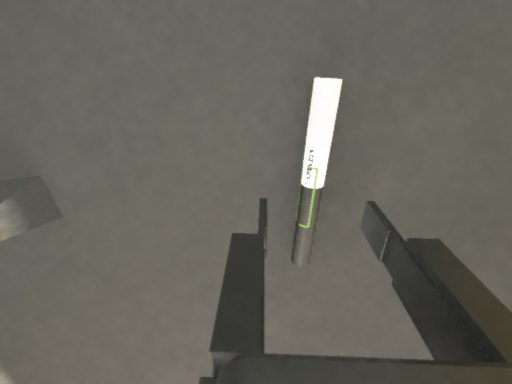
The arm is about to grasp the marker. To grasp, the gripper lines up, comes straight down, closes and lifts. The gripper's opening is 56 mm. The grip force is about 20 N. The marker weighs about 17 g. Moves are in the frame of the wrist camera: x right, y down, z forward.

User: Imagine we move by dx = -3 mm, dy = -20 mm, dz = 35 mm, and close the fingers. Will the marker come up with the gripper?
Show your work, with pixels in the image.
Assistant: Open fingertips: (260, 180) and (338, 182)
Their height above the table: 6 mm
Way in: clear.
The fingers overlap it by 10 mm from their tips.
Width at the pads: 16 mm
Once gripped, the pads press on it head-on.
Weight: about 17 g
Center of mass: (311, 184), 2 mm horizontally from the middle of where it's gripped
The pads can hold that.
Answer: Yes

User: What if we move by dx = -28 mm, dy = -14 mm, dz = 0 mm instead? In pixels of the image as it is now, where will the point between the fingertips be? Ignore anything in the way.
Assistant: (267, 189)

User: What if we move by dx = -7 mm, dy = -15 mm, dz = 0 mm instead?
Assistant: (302, 186)
